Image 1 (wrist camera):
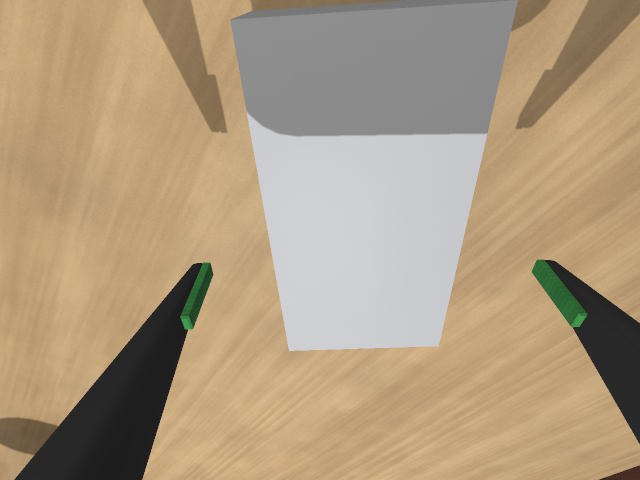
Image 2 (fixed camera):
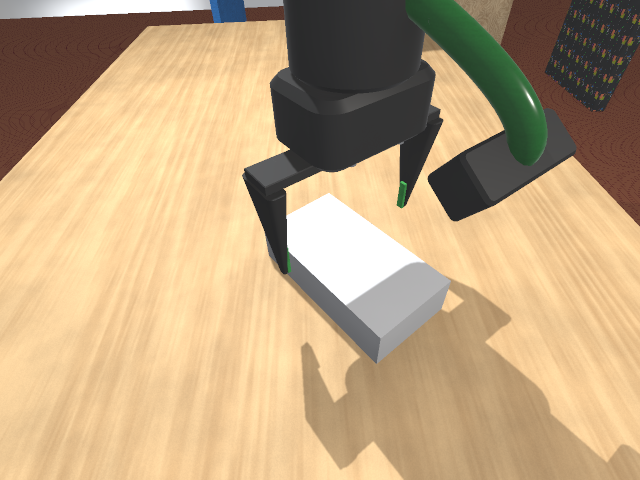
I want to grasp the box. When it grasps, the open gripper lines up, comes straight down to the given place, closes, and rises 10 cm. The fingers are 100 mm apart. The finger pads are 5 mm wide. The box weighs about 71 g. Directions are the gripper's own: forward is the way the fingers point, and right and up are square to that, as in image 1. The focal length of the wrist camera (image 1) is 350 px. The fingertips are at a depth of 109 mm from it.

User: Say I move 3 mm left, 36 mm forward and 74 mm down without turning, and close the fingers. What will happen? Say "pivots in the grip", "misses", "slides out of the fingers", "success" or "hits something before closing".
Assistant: misses
